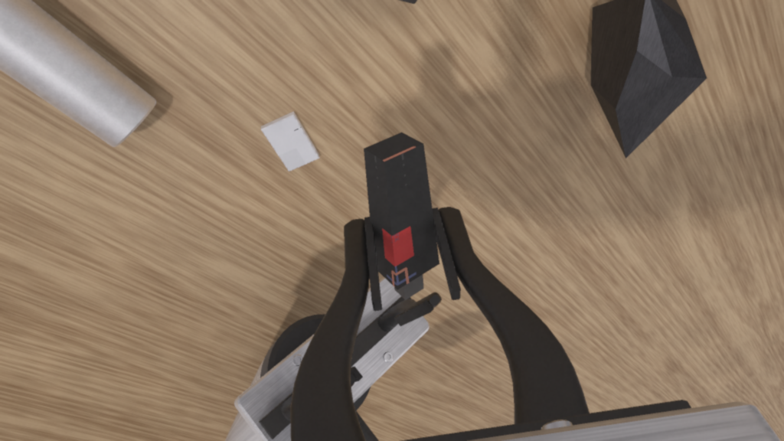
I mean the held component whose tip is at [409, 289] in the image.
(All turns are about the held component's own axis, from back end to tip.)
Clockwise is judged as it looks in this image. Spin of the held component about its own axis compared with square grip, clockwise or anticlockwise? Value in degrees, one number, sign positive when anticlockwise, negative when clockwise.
30
